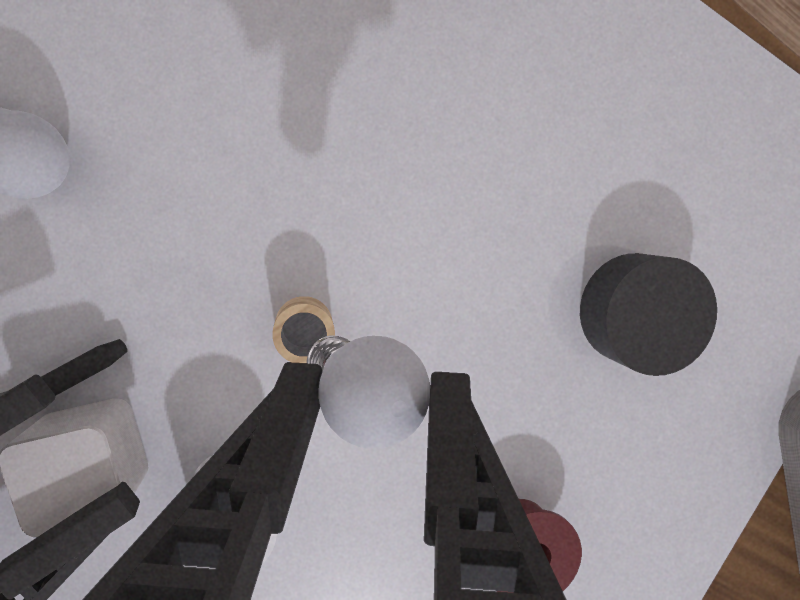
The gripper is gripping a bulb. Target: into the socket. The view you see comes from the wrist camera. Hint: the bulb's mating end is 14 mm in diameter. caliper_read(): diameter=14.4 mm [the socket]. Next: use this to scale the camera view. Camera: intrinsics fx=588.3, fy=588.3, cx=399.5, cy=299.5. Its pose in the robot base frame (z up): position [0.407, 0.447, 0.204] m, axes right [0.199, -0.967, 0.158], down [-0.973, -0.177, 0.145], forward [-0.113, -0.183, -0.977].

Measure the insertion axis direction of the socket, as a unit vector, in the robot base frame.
[0.00, 0.00, -1.00]
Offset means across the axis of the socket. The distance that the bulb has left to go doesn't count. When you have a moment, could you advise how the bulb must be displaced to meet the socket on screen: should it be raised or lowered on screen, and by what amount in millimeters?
Raised, 0.6 mm
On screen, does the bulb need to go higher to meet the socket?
Yes
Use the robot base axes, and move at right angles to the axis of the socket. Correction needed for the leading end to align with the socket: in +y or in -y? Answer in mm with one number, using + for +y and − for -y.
7.1
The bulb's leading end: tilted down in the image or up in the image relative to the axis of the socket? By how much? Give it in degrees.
1° up
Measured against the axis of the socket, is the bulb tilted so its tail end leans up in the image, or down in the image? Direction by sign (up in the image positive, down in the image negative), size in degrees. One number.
-1
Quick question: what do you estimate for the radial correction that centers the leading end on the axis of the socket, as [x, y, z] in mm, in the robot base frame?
[-0.8, 7.1, 0.0]
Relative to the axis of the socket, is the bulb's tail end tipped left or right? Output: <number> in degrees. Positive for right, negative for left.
17
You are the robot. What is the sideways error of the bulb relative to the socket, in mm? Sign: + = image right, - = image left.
+7.1 mm
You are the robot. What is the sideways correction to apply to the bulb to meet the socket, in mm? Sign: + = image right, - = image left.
-7.1 mm
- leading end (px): (330, 359)
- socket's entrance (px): (304, 334)
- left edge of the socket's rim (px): (280, 335)
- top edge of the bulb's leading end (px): (330, 335)
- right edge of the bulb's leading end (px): (353, 356)
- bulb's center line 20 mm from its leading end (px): (358, 379)
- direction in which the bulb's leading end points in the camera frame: [-0.44, -0.15, 0.89]
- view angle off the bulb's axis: 24°
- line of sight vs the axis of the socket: 12°
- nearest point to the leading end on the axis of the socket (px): (303, 358)
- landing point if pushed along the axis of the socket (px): (326, 335)
